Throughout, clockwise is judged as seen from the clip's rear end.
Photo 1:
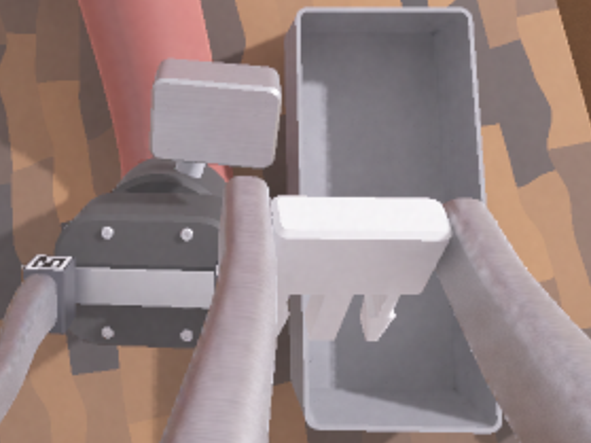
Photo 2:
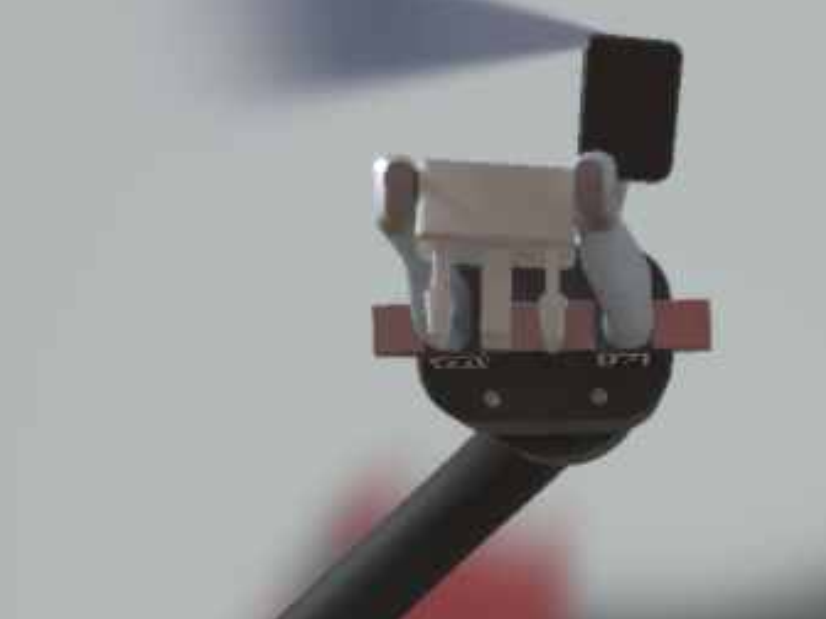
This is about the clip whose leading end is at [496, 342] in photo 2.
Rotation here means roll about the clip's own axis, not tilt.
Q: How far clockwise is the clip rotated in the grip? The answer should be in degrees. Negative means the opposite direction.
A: -6.4
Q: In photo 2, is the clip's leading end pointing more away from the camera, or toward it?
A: toward
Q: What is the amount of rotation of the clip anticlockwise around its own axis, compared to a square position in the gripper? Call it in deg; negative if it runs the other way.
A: 6.4
